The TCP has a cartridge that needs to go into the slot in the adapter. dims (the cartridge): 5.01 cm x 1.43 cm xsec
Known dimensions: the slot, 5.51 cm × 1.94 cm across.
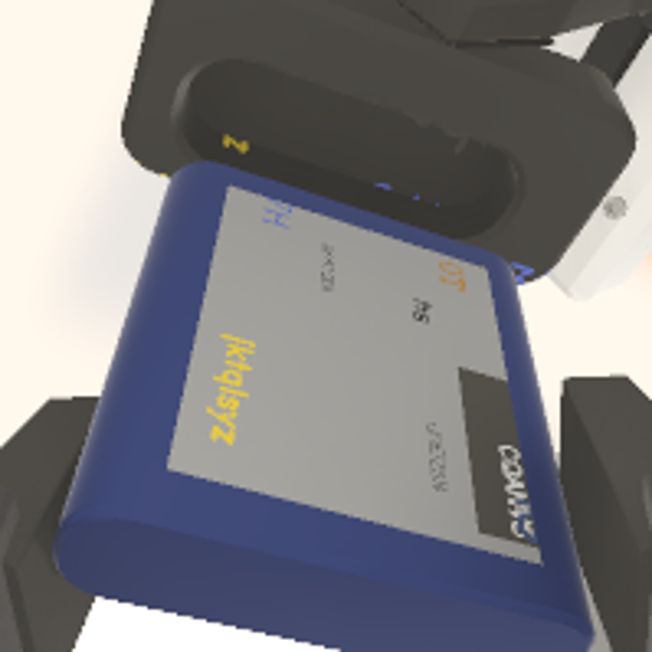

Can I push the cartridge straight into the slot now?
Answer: Yes. It's lined up and straight, so slide it straight in.

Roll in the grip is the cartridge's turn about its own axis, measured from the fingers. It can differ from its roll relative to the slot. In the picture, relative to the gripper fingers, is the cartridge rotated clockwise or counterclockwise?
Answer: It's rotated clockwise.

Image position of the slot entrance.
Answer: (351, 159)

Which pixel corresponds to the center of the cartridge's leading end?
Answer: (342, 245)

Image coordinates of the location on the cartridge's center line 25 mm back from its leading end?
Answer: (338, 377)

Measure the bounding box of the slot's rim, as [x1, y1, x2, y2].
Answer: [178, 63, 517, 243]

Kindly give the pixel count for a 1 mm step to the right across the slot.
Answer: 6.3

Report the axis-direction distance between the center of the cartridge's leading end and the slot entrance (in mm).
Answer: 21.5

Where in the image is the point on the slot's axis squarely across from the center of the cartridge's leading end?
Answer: (350, 242)

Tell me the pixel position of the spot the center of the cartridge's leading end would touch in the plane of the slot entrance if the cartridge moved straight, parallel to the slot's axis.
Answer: (343, 162)

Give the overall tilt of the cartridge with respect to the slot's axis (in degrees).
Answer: 0.2
